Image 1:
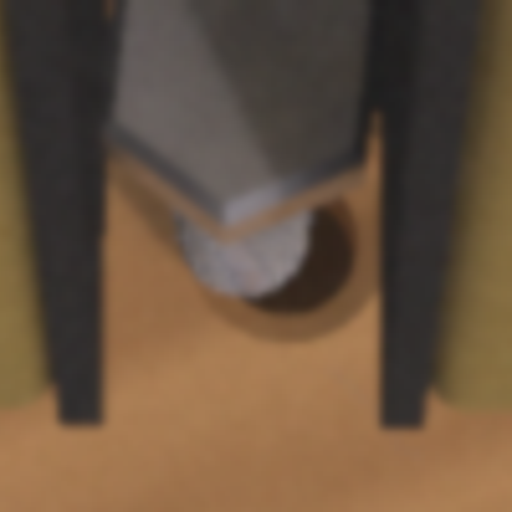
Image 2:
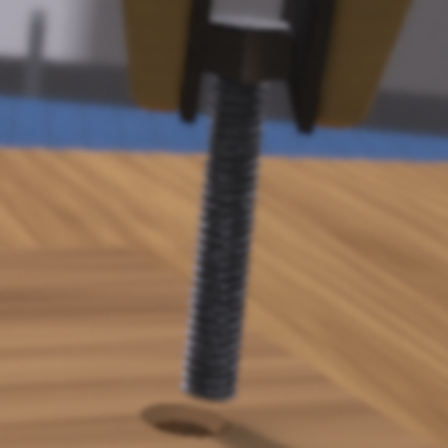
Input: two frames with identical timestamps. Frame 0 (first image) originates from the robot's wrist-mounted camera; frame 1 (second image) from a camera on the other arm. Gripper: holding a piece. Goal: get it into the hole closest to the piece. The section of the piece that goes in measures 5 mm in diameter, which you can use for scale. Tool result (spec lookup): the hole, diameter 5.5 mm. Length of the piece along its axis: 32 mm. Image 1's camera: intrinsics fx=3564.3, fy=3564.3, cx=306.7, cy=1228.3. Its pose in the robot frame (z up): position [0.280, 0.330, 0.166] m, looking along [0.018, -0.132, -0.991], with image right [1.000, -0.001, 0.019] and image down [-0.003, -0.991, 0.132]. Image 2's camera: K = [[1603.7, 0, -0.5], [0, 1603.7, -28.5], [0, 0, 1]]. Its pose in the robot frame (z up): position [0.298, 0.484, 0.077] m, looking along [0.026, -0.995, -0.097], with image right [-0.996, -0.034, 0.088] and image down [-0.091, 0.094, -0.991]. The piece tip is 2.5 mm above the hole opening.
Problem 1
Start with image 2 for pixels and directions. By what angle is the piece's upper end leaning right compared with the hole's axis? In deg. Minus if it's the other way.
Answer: 0
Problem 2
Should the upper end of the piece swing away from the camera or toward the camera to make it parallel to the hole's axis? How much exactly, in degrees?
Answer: 0°
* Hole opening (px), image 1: (287, 238)
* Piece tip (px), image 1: (241, 230)
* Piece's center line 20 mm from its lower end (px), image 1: (242, 137)
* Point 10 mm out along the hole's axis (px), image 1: (291, 197)
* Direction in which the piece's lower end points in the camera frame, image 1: [-0.02, -0.13, 0.99]
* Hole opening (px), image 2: (185, 419)
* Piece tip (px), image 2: (208, 393)
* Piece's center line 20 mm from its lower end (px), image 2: (231, 166)
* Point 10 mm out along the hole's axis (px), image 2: (196, 307)
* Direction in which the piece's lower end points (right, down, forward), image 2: [-0.09, 0.99, 0.10]
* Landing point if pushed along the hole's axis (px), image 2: (205, 421)
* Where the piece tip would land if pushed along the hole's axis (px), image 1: (241, 239)
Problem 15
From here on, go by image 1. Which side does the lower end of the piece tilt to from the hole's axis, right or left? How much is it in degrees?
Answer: 0°
